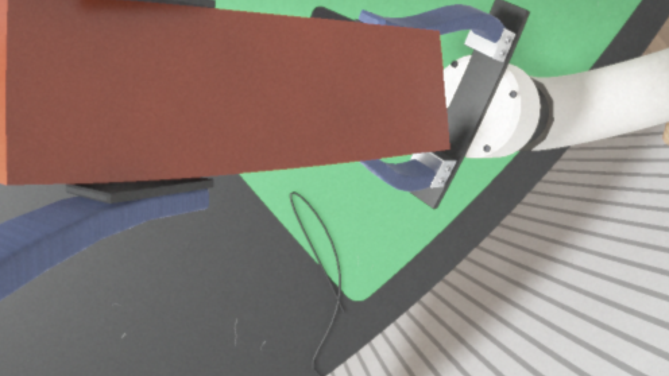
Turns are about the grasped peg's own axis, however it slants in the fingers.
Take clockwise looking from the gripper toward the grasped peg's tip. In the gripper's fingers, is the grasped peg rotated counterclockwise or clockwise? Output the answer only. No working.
counterclockwise

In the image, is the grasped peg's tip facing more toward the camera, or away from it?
away

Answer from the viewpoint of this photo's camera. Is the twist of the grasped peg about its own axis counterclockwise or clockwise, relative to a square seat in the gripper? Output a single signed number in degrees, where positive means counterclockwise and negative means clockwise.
6
